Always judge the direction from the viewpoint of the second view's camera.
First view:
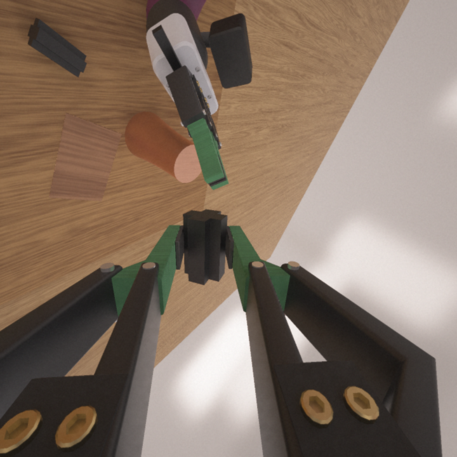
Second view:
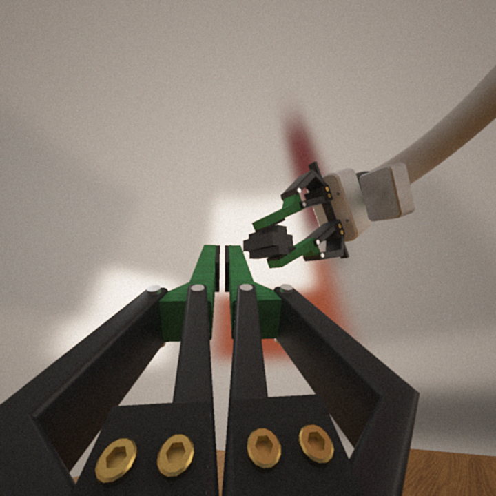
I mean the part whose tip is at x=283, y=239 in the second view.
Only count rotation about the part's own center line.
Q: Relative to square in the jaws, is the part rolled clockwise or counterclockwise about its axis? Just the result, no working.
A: Clockwise
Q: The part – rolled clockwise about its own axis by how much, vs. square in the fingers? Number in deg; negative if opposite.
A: 25
